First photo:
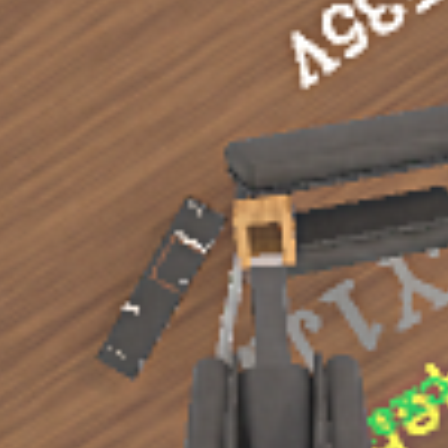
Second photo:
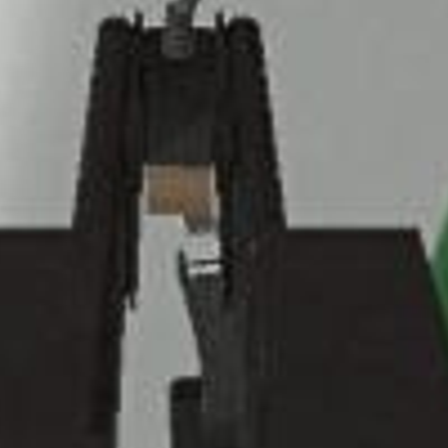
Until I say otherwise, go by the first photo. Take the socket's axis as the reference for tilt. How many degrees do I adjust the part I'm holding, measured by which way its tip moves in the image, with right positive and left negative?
2°

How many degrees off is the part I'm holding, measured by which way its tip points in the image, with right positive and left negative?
-2°

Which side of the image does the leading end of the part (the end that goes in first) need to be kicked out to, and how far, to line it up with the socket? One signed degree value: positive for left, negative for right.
-2°

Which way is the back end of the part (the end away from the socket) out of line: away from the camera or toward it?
Away from the camera

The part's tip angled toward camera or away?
toward

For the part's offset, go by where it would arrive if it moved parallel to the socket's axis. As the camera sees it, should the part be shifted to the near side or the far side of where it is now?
the near side

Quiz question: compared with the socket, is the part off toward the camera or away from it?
Away from it
